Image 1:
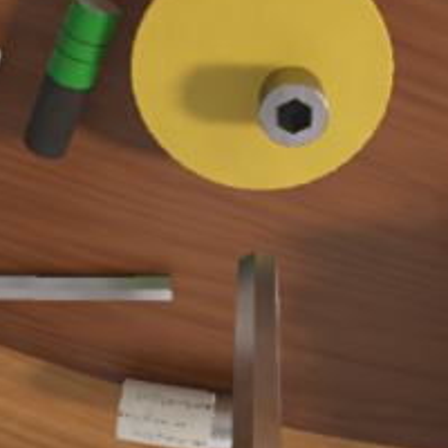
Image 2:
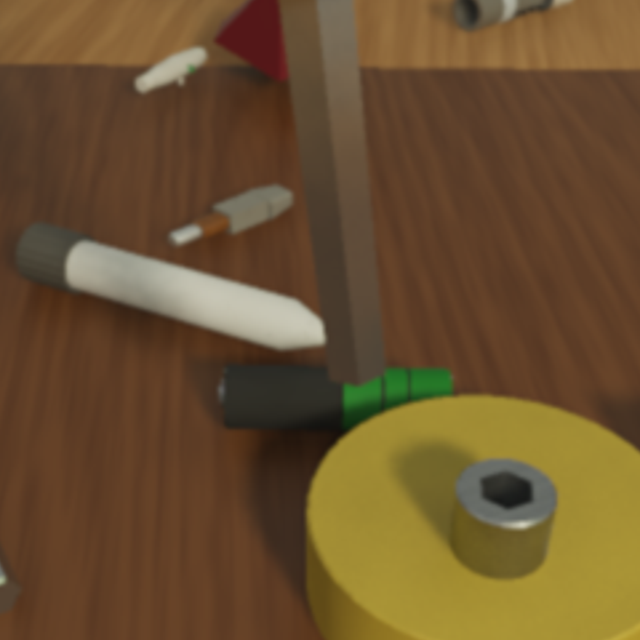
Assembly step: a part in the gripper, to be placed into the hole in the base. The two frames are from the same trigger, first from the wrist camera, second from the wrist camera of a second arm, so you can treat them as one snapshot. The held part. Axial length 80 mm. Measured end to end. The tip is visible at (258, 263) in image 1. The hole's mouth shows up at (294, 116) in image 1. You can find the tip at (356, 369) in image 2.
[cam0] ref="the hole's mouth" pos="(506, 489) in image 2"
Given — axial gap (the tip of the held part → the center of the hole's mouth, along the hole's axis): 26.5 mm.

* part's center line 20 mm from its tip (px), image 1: (257, 332)
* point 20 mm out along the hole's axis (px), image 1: (299, 155)
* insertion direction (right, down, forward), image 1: [0.00, -0.45, 0.89]
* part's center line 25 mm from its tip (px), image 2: (340, 226)
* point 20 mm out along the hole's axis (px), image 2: (521, 395)
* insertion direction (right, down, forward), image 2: [-0.06, 0.79, 0.62]
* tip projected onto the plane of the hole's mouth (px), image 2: (351, 500)
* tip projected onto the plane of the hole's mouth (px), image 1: (257, 201)

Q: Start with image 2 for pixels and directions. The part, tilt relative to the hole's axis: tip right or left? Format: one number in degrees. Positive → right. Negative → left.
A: 7

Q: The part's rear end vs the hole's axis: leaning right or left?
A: left

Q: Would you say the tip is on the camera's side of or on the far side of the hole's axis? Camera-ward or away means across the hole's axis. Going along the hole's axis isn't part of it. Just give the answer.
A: camera's side

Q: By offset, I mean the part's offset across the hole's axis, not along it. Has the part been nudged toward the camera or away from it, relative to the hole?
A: Toward it

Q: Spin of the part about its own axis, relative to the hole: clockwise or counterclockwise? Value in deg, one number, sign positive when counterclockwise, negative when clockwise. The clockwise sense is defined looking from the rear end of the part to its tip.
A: 9

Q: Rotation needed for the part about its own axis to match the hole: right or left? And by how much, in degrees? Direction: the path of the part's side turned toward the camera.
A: 9 degrees left

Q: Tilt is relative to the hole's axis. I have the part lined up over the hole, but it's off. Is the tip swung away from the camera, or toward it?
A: Away from the camera.

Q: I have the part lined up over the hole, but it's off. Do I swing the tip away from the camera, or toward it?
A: Toward the camera.
